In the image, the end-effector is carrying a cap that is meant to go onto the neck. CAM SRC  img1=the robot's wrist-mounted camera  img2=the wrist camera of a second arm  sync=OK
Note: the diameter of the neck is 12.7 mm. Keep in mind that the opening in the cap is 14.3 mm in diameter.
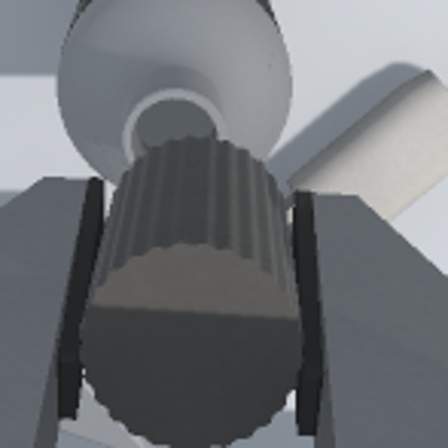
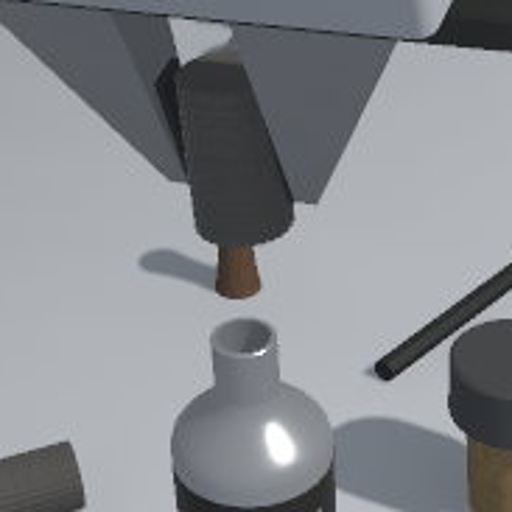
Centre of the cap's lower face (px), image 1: (197, 221)
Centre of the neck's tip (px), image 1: (174, 140)
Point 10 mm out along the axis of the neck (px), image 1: (174, 166)
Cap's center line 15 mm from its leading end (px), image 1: (194, 278)
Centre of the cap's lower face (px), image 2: (244, 221)
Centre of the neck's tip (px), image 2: (243, 336)
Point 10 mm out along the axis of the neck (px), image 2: (240, 292)
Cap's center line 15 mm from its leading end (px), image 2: (236, 147)
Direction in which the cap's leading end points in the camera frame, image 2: [0.10, 0.87, 0.48]
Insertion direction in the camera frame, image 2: [0.07, 0.87, 0.50]
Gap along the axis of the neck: 26.2 mm
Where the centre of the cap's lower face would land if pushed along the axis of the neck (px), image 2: (253, 340)
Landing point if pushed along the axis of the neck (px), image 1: (194, 145)

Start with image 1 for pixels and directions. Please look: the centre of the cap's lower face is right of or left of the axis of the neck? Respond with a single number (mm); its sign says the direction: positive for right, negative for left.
2.3

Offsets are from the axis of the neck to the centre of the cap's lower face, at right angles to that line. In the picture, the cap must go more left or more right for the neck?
More left

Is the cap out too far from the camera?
Yes

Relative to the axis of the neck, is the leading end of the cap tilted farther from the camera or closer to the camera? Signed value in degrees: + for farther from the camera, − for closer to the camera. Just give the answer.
0

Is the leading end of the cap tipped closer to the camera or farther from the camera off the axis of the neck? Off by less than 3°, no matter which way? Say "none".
none
